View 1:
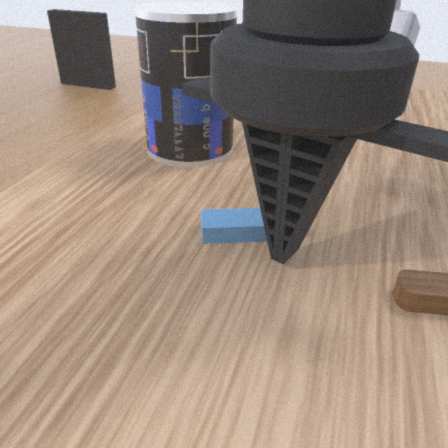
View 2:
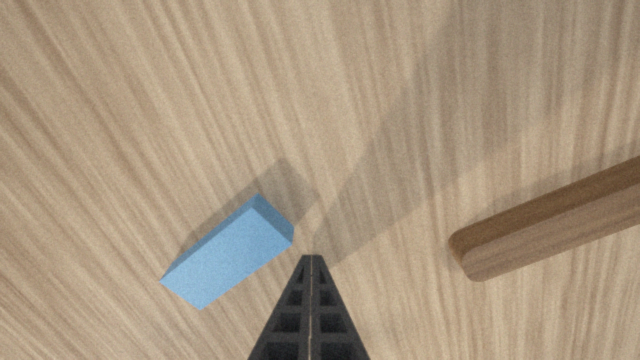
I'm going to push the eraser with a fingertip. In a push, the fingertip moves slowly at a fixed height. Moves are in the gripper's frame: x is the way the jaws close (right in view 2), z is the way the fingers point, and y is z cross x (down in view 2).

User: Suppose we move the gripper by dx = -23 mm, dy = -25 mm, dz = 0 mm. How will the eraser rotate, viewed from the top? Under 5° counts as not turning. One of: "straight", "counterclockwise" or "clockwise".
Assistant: counterclockwise

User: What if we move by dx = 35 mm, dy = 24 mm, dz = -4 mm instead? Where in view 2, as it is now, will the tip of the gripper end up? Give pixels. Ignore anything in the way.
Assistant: (388, 320)

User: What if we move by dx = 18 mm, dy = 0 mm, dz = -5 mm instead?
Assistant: (355, 280)
